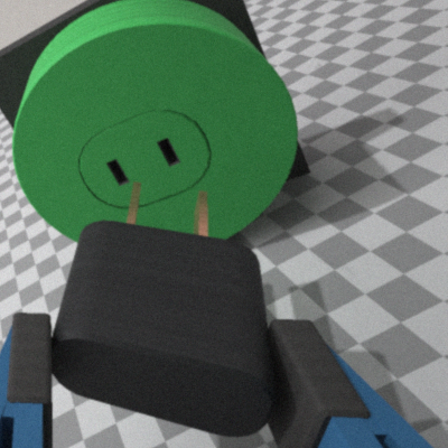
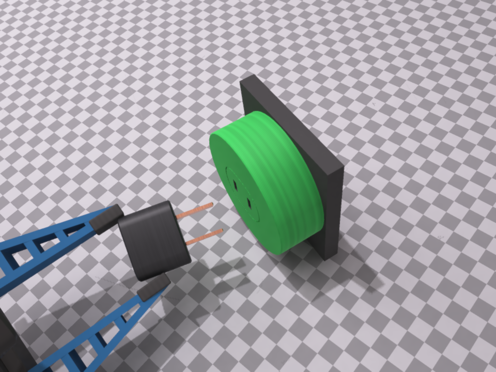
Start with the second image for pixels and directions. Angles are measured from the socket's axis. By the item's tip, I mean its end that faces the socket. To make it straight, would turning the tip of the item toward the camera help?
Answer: No
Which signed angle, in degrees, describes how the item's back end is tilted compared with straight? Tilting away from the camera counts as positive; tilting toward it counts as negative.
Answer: +5°
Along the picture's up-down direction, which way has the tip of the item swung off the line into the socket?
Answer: Downward
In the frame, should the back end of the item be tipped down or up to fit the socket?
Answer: down
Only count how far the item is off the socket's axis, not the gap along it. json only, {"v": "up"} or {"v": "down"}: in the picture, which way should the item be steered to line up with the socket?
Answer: {"v": "up"}
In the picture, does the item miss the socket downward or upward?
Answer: It misses downward in the picture.
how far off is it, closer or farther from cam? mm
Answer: closer, 1.5 mm
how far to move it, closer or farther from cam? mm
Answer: farther, 1.5 mm
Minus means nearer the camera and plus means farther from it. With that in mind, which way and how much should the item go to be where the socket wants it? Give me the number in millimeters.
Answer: +1.5 mm
